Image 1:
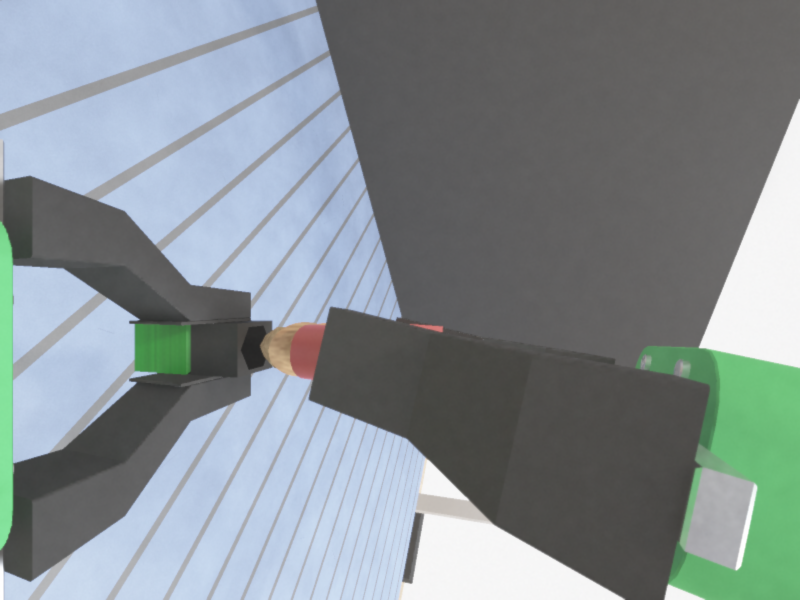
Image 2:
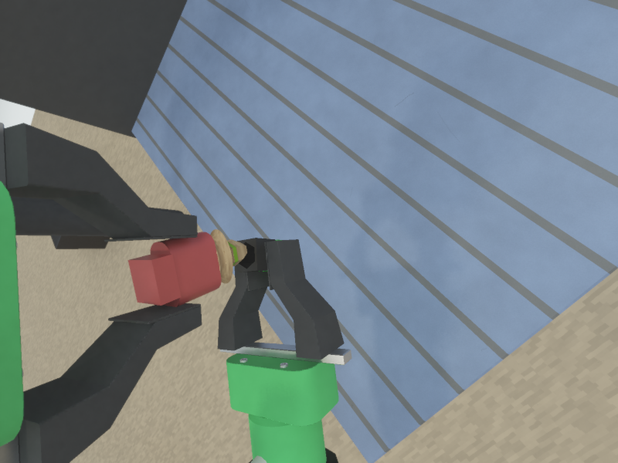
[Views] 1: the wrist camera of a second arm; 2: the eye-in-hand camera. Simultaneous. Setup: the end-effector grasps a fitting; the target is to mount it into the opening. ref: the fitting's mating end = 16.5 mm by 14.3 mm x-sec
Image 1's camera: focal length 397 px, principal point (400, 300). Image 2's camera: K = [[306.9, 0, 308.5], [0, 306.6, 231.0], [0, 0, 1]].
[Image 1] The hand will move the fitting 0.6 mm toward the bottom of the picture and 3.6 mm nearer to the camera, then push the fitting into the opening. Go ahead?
Not yet. Tilt the fitting's back end 2° toward the top of the picture and 15° further from the camera, pivoting on its tip. Turn it 5° anticlockwise, as seen from its back end. Then make that move, and guide it straight in.
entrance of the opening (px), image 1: (256, 347)
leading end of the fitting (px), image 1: (269, 345)
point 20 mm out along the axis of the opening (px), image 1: (306, 348)
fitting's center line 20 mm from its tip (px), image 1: (310, 349)
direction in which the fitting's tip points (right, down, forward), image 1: [-0.86, 0.00, 0.51]
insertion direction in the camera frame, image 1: [-0.96, 0.00, 0.27]
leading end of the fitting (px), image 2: (242, 249)
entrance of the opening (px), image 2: (246, 255)
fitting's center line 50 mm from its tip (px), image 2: (172, 272)
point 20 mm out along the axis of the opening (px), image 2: (221, 254)
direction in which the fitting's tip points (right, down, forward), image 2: [0.51, -0.18, 0.84]
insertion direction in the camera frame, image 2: [0.55, 0.08, 0.83]
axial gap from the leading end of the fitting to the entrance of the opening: 3.0 mm
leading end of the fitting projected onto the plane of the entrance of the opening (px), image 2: (245, 249)
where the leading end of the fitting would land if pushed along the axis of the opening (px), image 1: (262, 345)
